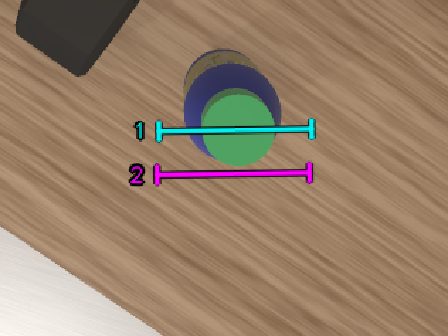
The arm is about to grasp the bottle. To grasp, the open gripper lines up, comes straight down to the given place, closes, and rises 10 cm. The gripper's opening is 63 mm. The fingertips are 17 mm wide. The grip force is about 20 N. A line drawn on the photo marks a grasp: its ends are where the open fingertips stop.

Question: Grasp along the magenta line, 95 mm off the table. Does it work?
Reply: No
